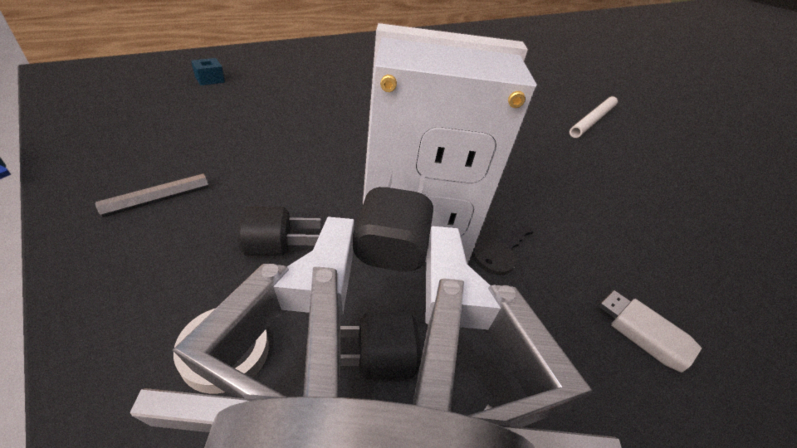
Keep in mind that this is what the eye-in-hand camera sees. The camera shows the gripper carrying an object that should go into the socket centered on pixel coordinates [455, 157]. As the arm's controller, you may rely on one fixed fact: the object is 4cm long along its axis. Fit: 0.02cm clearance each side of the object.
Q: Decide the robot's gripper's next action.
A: Swing the object's tail end 7 degrees to the right, pivoting on its tip. Turn it 3 degrees clockwise, as seen from its tail end. Move the object 19.7 mm to the right. Then slide it straight in.
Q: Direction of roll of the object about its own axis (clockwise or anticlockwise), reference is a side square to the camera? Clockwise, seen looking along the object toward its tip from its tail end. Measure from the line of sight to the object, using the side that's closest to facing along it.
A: Anticlockwise
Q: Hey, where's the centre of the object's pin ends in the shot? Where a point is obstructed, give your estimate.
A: (406, 178)
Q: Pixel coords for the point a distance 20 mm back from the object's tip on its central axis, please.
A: (397, 212)
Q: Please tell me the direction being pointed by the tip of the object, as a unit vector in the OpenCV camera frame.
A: [0.19, -0.71, 0.67]
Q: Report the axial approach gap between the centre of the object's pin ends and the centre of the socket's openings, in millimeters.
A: 12.9
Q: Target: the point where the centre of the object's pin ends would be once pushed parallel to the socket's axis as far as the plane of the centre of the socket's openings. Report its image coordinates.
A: (407, 161)
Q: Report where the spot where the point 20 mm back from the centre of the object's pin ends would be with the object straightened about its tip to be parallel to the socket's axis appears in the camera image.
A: (404, 211)
